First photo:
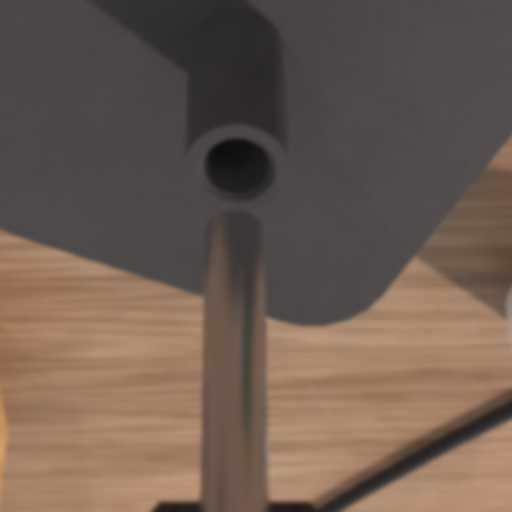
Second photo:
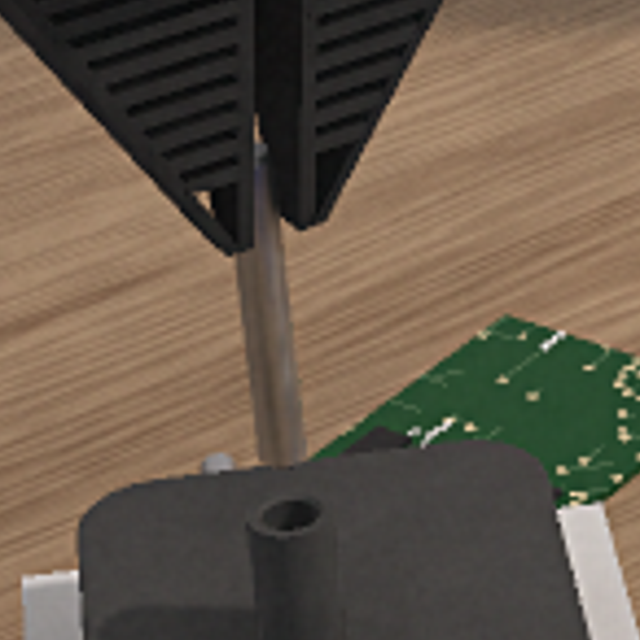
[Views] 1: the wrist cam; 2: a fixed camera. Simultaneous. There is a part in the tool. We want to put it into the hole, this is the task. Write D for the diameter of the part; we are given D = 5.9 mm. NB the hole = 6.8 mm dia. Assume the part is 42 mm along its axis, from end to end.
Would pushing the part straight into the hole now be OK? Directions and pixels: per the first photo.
Yes. It's lined up and straight, so guide it straight in.
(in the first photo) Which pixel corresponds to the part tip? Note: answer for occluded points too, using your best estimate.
(234, 228)
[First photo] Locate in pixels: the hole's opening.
(236, 170)
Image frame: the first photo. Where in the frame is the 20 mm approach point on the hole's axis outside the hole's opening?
(236, 319)
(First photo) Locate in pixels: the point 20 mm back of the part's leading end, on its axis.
(234, 388)
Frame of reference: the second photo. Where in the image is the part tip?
(283, 459)
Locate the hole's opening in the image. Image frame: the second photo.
(289, 511)
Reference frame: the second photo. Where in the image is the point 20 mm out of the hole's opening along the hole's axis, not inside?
(273, 370)
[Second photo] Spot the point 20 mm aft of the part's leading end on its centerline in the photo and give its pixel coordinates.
(266, 315)
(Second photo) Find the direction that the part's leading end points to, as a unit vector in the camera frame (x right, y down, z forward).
[0.07, 0.87, 0.48]
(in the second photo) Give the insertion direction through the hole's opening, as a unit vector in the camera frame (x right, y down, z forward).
[0.07, 0.87, 0.48]
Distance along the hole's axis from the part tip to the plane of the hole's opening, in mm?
7.8 mm
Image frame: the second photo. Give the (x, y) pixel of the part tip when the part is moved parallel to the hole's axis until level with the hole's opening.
(289, 513)
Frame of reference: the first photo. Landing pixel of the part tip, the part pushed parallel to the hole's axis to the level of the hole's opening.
(234, 173)
